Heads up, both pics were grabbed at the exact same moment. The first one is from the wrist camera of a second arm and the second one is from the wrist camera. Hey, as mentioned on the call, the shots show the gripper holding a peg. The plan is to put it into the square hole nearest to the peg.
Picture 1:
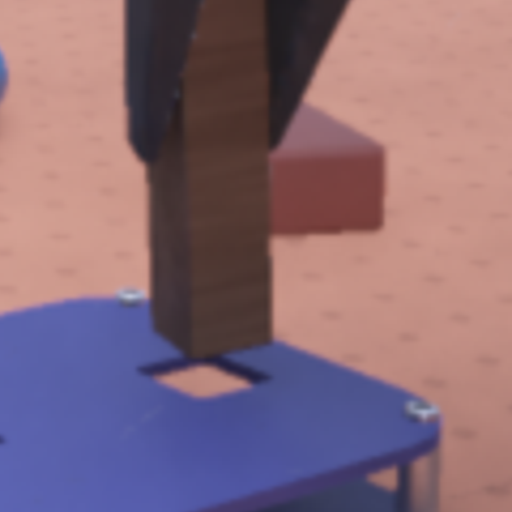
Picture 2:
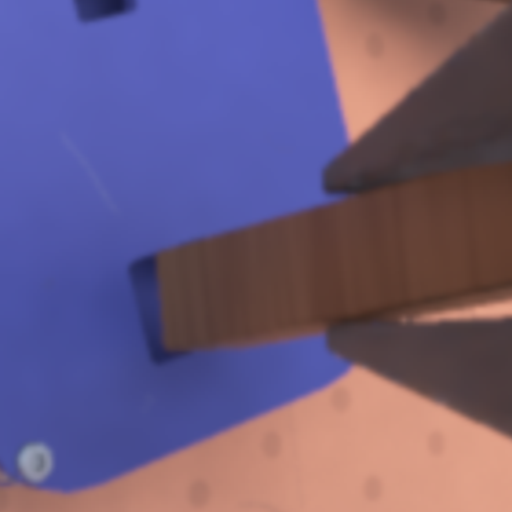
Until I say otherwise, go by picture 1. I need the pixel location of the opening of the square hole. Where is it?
(203, 373)
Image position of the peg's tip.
(211, 338)
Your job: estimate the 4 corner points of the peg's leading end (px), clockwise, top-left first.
(153, 331), (230, 315), (271, 344), (192, 361)
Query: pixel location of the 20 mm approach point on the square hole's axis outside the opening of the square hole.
(211, 208)
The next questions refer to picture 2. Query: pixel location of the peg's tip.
(198, 300)
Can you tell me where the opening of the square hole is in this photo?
(180, 300)
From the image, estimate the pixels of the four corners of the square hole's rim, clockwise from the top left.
(125, 262), (207, 234), (233, 336), (152, 368)
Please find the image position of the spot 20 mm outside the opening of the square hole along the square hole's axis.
(303, 292)
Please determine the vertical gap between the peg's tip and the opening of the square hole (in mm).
4.7 mm
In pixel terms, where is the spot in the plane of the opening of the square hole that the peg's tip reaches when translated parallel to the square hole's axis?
(172, 302)
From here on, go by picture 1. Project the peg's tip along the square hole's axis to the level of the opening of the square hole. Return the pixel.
(210, 376)
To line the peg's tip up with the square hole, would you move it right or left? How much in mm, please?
Left, 0.8 mm
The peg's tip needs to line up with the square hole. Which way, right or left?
Left
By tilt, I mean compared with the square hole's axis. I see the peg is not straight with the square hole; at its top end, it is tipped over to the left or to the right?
It is tipped to the left.
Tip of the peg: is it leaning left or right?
Right.
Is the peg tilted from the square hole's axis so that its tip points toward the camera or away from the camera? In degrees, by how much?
Away, 4.4 degrees
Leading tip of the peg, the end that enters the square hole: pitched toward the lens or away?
Away
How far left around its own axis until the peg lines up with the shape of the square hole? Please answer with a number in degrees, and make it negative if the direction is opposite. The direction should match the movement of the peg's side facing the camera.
-15.8
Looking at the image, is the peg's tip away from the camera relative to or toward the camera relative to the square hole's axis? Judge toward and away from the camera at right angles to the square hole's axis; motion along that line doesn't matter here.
Toward
